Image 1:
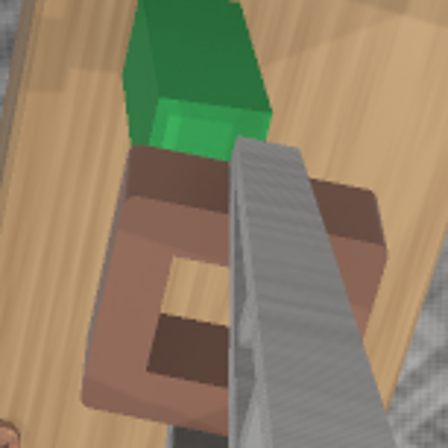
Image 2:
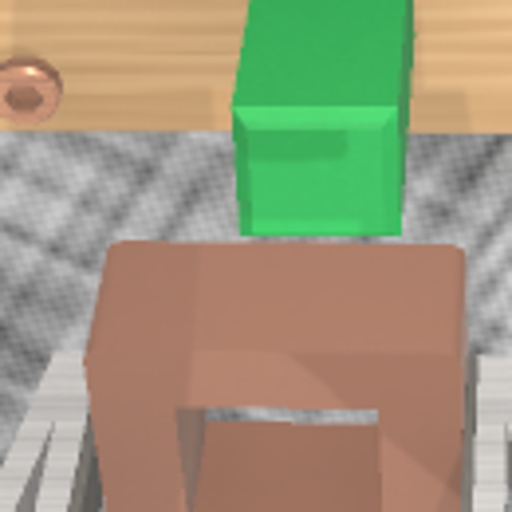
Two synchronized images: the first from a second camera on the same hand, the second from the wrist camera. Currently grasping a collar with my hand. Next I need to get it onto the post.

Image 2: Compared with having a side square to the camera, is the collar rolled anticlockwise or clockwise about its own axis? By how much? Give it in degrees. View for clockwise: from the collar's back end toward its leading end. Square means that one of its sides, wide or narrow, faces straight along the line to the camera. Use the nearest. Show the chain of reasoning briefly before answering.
Across its leading end, its midline runs from (121,358) to (468,362)
Square to the camera, that would run from (121,343) to (467,377)
So it's rolled about 7° anticlockwise
Answer: 7 deg anticlockwise
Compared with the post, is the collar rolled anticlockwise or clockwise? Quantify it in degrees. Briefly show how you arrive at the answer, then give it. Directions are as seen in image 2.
Across its leading end, its midline runs from (121,358) to (468,362)
Matched to the post, that would run from (121,358) to (468,362)
So it's rolled about 0°
Answer: 0 deg
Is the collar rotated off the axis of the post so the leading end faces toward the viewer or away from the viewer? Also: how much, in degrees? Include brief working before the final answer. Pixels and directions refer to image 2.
If it were straight, the collar would be seen about 43° from end-on
It's seen about 50° from end-on
Its back end leans 50 - 43 = 7° away from the viewer, so its leading end points toward the viewer
Answer: 7 deg toward
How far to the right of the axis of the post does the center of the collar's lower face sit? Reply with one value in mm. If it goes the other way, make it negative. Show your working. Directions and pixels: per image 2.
Leading end at (295,360), post at (316,182)
Gap along the axis ≈ 17.4 mm
Pushed straight on, it lands at (316,182)
Its miss has a component of 0.0 px to the right
Scale that way ≈ 14.54 px/mm
Offset = 0.0 / 14.54 = 0.0 mm
Answer: 0.0
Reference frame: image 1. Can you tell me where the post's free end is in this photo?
(205,160)
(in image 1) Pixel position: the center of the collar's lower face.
(227,269)
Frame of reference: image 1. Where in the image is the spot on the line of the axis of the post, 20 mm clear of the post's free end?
(231,287)
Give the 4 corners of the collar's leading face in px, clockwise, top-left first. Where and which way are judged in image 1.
(130,140), (379,189), (319,390), (85,343)
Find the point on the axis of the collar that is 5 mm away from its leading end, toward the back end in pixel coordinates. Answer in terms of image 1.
(228,303)
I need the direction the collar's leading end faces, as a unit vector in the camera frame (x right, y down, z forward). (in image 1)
[0.10, -0.37, 0.93]
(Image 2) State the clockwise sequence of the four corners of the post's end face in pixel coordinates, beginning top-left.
(246,128), (381,129), (384,234), (253,234)
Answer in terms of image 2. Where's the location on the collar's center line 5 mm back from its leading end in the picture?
(287,425)
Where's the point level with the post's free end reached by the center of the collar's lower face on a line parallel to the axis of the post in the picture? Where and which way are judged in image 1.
(205,160)
